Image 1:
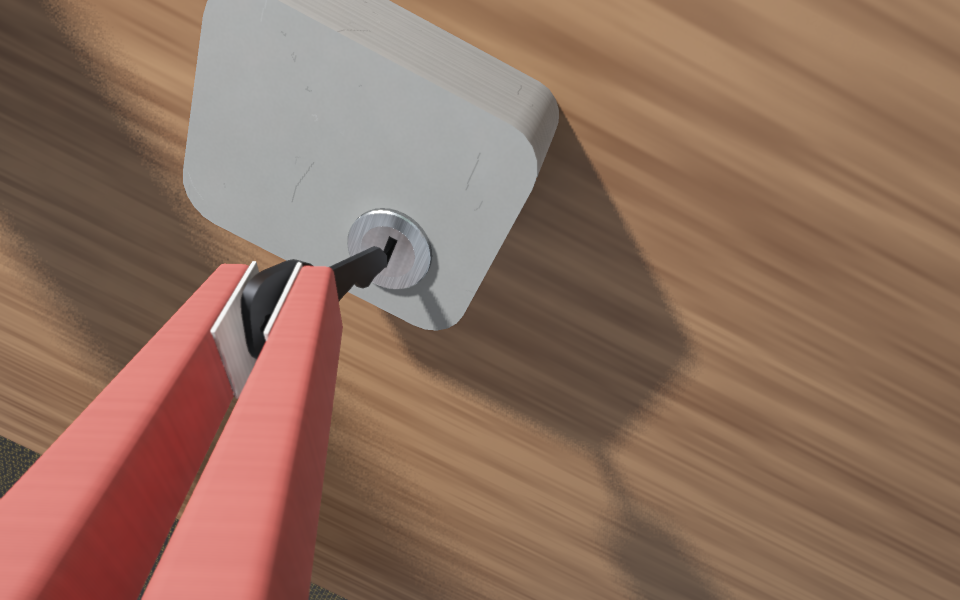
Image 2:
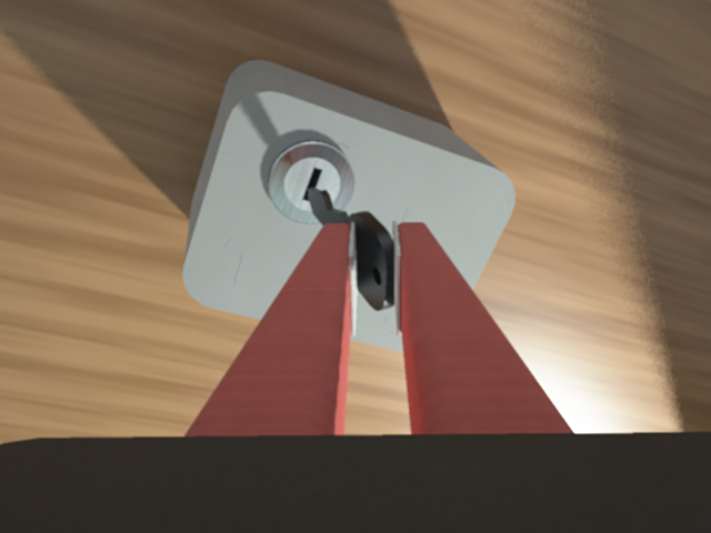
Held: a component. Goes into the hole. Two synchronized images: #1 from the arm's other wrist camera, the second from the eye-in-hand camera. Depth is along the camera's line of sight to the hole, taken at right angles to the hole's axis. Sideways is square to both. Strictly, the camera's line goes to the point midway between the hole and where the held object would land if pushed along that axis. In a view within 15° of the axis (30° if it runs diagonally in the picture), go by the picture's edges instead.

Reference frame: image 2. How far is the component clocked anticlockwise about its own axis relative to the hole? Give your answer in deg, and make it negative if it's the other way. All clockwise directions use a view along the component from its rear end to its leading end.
22
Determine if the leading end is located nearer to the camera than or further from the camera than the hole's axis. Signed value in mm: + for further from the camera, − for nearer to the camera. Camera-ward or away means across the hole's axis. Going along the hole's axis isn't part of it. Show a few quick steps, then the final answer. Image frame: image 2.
Image 2: leading end at (311, 192), hole at (312, 184)
Image 1: leading end at (384, 259), hole at (387, 252)
Let g be the gap along the axis, d the offset away from image 2's camera, and s the offset to the right in image 2
s ≈ -0.9 mm
In image 2 it looks 1.8 mm out along the axis: 0.35 g + 0.94 d + 0.01 s = 1.8
In image 1 it looks 2.1 mm out along the axis: 0.57 g - 0.51 d + 0.64 s = 2.1
Solving: g = 4.8 mm, d = 0.1 mm
Answer: 0.1
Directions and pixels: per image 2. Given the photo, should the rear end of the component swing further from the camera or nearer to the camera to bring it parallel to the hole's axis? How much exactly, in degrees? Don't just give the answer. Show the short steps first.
Leading end at (311, 192)
30 mm back along its center line: (361, 250)
If it were straight, that would be at (328, 240)
The difference has a component of 22.6 px further from the camera
At about 4.1 px/mm, that's 22.6 / 4.1 = 5.5 mm
Its rear end leans asin(5.5 / 30) = 11° that way, so its leading end points nearer to the camera
Answer: 11° nearer
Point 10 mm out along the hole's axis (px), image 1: (373, 270)
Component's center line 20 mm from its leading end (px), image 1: (331, 286)
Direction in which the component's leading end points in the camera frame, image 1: [0.45, -0.36, 0.82]
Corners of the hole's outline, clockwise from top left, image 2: (313, 166), (322, 169), (310, 202), (302, 199)
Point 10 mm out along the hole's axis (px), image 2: (317, 198)
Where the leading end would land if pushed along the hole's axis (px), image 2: (309, 186)
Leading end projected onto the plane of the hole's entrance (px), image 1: (390, 251)
